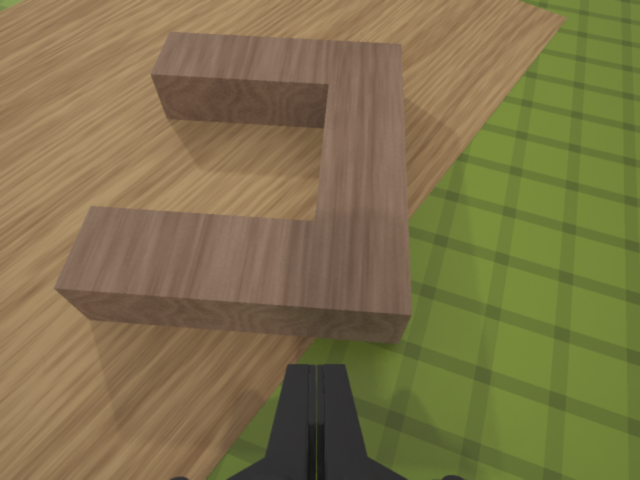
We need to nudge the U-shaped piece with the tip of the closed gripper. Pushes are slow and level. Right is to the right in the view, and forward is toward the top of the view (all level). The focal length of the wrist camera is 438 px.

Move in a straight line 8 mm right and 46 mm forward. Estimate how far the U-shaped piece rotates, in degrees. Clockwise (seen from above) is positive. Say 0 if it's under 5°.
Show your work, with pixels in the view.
The push goes from [316, 392] to [341, 243].
In the view, it goes mostly up.
The center of mass is at [289, 165]. Projected to the push's height, it's at [288, 150].
The push's line passes right of the center of mass.
Pushing up, right of the center of mass, turns it counterclockwise.
Answer: -7
